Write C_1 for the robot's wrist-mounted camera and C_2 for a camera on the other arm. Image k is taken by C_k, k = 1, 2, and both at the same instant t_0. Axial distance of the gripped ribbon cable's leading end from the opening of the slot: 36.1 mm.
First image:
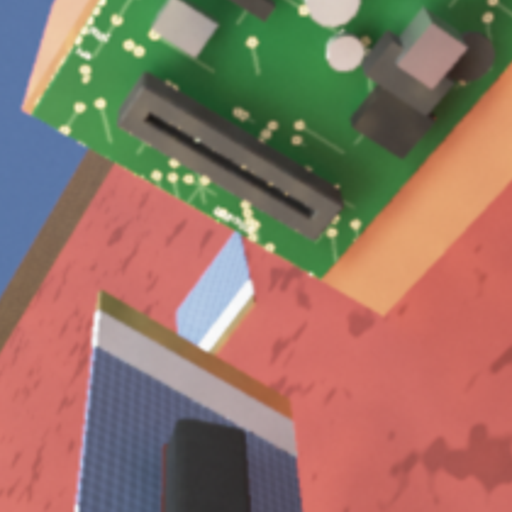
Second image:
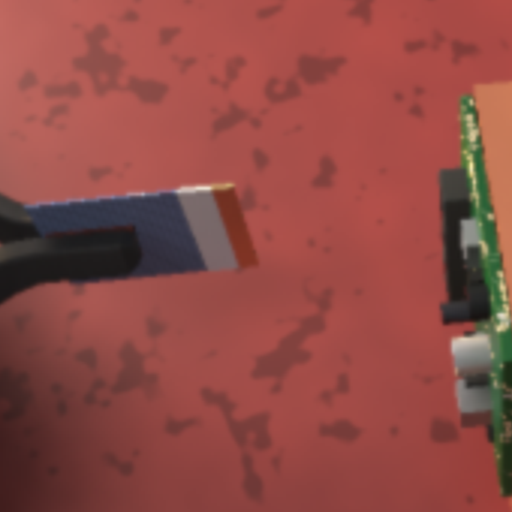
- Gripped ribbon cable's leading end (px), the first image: (198, 348)
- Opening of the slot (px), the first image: (233, 167)
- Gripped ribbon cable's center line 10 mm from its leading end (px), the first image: (199, 404)
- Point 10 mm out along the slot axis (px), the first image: (235, 202)
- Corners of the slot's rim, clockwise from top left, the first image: (150, 113), (316, 212), (310, 218), (145, 121)
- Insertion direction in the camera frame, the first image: [0.00, -0.59, 0.81]
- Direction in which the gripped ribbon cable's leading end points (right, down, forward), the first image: [-0.01, -0.61, 0.79]
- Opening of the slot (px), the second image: (443, 241)
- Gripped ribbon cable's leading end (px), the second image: (247, 226)
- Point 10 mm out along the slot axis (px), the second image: (390, 247)
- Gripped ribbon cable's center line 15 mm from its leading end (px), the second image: (165, 235)
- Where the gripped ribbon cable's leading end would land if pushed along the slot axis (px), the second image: (438, 206)
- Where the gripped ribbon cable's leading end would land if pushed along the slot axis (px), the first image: (196, 196)
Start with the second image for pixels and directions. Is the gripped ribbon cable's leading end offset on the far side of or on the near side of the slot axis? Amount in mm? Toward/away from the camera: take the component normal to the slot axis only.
Far side, 2.5 mm
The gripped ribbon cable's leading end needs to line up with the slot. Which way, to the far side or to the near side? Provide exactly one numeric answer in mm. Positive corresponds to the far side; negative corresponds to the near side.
-2.5
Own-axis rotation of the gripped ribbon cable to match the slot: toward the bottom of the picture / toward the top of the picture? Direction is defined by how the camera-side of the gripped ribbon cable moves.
Up
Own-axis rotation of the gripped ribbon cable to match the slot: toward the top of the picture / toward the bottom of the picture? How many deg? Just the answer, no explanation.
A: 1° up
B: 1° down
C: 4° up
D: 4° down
C
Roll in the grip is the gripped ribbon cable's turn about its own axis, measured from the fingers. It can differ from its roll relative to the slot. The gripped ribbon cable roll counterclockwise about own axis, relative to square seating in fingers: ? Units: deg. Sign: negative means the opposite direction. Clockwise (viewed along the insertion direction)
-22
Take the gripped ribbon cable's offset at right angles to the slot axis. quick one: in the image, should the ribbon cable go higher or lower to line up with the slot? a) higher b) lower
b
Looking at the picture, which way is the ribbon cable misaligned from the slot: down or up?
Up
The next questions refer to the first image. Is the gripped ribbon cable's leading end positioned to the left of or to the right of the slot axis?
Left
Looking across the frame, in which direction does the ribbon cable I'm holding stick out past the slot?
To the left.
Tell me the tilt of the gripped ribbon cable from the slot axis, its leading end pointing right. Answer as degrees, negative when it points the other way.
0
